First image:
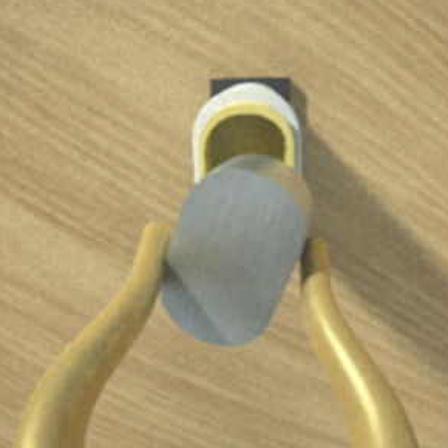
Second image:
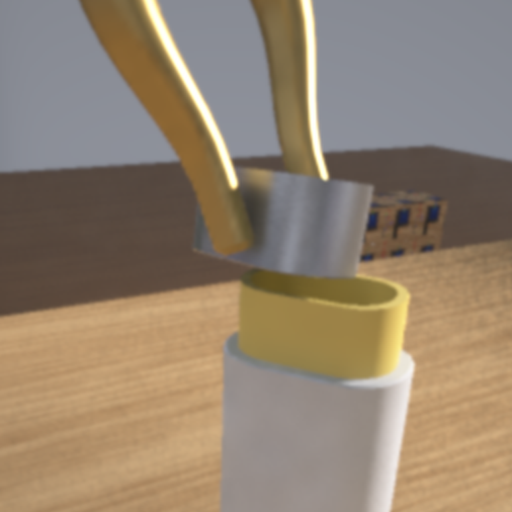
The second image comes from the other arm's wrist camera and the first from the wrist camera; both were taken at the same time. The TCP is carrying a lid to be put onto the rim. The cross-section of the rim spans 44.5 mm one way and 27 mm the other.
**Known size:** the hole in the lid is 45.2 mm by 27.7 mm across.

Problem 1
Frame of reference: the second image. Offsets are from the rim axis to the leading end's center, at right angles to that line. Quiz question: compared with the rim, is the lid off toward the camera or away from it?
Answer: Away from it

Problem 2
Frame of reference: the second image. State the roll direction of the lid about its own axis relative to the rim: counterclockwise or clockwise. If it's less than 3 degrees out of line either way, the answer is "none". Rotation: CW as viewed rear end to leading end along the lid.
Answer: Clockwise

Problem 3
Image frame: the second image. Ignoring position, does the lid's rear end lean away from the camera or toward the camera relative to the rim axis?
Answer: Away

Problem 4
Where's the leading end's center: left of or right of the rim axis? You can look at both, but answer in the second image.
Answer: Left

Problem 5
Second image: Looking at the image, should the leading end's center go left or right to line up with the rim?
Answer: Right

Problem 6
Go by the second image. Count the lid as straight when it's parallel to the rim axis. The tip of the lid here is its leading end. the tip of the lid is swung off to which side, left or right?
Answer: left

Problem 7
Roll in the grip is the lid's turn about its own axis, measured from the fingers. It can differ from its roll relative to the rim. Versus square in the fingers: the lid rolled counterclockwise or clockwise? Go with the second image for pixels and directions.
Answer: Clockwise

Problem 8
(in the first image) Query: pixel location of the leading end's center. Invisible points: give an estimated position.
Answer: (246, 235)

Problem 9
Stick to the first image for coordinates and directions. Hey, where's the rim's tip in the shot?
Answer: (246, 181)

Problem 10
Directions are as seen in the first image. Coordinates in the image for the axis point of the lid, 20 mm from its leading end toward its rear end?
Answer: (229, 261)

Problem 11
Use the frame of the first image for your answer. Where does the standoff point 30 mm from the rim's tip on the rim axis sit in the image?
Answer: (244, 211)

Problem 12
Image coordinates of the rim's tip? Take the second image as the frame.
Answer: (322, 285)

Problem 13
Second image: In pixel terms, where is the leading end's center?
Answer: (271, 261)

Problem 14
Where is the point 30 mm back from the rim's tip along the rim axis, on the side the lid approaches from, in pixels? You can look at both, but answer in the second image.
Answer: (333, 164)

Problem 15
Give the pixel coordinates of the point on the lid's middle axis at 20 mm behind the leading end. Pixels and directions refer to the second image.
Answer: (283, 183)

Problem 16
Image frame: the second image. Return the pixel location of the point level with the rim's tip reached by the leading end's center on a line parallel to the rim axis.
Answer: (271, 275)

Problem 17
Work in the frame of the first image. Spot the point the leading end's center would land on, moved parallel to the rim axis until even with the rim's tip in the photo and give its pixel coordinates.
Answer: (246, 231)
